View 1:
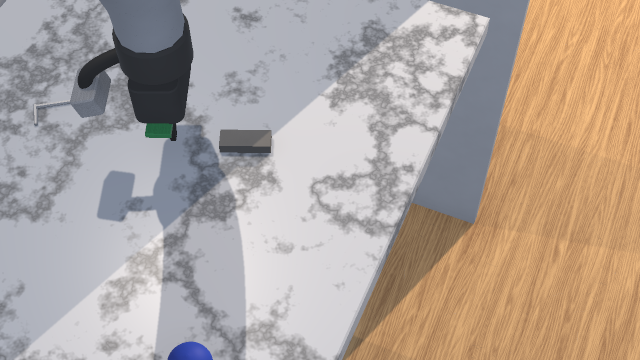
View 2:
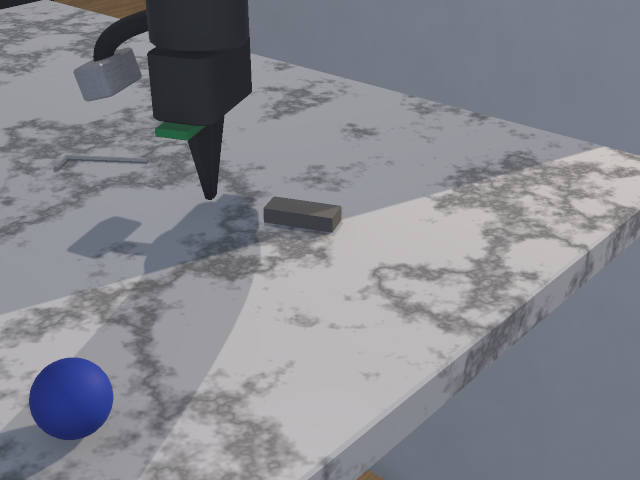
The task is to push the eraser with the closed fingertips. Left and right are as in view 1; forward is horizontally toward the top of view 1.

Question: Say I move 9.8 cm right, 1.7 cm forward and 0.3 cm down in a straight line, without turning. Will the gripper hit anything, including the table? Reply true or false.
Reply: true
